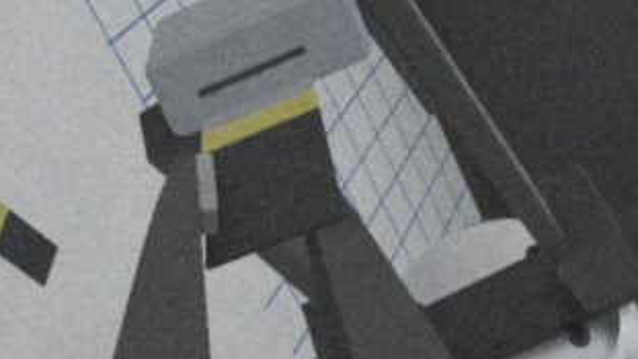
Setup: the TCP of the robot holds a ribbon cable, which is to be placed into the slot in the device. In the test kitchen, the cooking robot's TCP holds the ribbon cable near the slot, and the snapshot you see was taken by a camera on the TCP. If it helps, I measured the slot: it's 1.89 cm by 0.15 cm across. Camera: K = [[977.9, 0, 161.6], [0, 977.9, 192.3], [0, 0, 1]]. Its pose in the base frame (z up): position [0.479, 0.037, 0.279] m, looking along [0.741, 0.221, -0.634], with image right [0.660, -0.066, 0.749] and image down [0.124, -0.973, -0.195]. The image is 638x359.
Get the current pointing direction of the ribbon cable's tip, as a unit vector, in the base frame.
[0.58, 0.71, -0.41]
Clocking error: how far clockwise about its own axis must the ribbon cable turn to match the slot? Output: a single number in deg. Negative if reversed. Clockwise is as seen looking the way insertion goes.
1
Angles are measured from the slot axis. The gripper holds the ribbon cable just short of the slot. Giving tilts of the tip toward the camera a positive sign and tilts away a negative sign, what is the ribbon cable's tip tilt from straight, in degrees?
+10°
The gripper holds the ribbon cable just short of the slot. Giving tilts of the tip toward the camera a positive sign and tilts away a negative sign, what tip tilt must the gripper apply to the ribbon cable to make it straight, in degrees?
-10°
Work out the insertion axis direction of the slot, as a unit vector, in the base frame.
[0.67, 0.58, -0.47]
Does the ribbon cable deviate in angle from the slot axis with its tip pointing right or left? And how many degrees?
0 degrees
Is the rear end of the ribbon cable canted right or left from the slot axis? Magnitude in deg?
0 degrees
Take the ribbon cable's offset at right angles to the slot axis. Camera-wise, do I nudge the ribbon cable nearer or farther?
nearer
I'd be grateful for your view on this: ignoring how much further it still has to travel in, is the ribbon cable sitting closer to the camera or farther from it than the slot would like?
farther
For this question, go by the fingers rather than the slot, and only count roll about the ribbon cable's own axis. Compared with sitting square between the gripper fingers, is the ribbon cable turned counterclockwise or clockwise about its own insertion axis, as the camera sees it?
Counterclockwise
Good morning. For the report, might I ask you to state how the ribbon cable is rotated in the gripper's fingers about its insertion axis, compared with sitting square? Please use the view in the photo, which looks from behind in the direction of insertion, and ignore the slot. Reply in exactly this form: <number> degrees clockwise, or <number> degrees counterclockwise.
26 degrees counterclockwise
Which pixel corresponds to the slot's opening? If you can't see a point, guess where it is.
(250, 73)
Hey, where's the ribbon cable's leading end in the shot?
(256, 101)
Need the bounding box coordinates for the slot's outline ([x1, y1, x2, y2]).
[195, 45, 306, 100]
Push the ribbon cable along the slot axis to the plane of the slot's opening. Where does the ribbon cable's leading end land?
(254, 83)
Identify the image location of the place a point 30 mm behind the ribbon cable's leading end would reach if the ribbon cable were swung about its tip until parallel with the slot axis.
(265, 173)
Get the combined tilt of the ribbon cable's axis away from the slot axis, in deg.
10 degrees
